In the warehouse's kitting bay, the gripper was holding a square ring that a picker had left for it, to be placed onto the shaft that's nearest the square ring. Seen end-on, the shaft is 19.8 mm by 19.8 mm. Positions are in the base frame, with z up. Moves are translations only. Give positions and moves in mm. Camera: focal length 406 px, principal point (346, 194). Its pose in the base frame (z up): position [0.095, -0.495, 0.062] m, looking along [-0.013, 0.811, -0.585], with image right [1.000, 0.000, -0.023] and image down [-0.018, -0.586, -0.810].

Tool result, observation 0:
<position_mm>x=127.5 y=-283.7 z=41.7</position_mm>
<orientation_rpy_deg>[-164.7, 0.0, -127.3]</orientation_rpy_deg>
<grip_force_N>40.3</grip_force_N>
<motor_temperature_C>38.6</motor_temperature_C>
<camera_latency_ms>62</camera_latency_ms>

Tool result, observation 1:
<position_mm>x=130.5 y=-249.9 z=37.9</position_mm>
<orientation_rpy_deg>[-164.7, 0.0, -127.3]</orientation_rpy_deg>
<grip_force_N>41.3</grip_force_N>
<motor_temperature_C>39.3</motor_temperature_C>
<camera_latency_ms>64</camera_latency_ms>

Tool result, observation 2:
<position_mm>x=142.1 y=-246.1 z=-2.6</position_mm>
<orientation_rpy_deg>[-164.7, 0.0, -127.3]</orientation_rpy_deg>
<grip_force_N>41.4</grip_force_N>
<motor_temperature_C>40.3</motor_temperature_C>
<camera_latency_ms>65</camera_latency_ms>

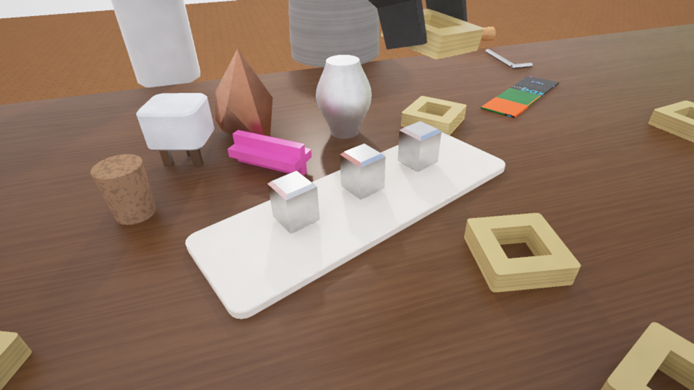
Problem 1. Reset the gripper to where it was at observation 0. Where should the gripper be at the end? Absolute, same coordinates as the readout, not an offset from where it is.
x=127.5 y=-283.7 z=41.7
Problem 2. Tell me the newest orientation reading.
[-164.7, 0.0, -127.3]
